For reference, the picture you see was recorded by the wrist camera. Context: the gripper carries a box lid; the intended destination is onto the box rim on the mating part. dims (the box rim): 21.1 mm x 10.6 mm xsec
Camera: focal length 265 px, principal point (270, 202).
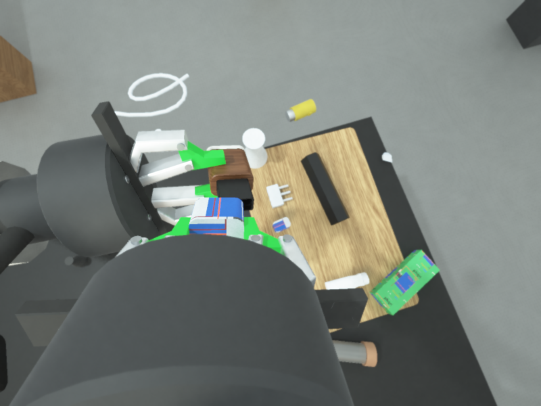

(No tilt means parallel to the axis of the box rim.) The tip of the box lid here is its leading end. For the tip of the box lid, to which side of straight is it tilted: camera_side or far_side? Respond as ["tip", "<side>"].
["tip", "far_side"]
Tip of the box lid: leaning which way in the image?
Right
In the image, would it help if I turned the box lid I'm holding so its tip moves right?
No
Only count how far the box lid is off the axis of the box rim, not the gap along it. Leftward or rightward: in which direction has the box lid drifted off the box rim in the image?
Leftward
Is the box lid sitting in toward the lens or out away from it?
in
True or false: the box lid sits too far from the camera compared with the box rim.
False
